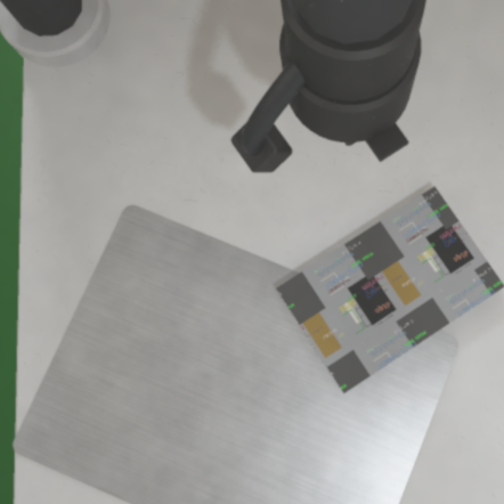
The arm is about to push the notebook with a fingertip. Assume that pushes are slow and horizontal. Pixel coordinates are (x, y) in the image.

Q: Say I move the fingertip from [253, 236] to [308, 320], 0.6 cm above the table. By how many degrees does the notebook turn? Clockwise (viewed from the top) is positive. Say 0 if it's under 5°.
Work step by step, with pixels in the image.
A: In the image, it goes mostly down.
The center of mass is at [389, 288].
The push's line passes left of the center of mass.
Pushing down, left of the center of mass, turns it counterclockwise.
Answer: -20
